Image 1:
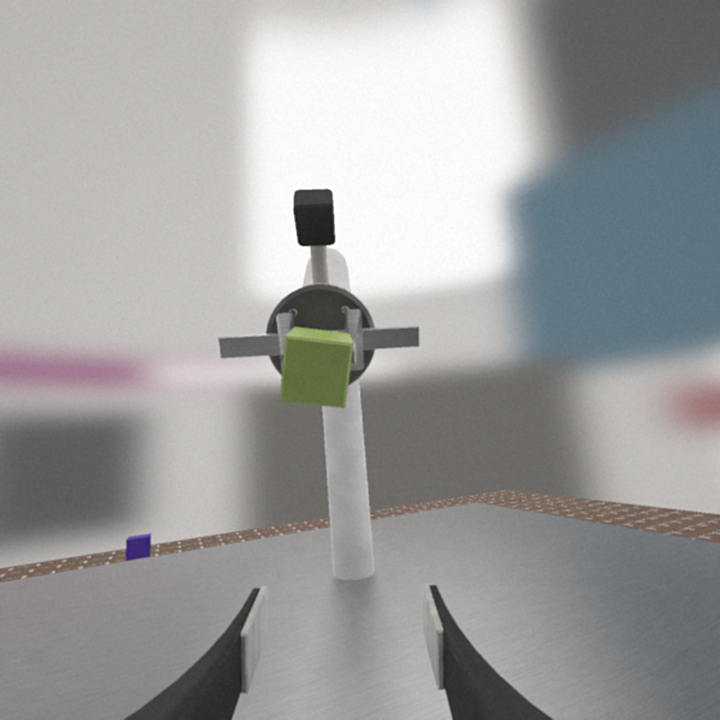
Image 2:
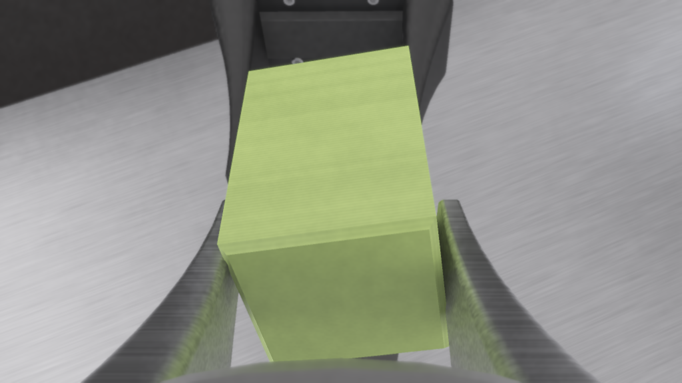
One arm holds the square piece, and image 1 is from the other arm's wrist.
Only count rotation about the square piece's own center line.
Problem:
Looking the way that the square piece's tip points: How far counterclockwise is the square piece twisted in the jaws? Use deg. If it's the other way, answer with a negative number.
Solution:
10
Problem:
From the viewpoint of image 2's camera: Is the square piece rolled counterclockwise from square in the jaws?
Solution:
Yes
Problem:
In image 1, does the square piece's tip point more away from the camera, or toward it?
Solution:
Toward
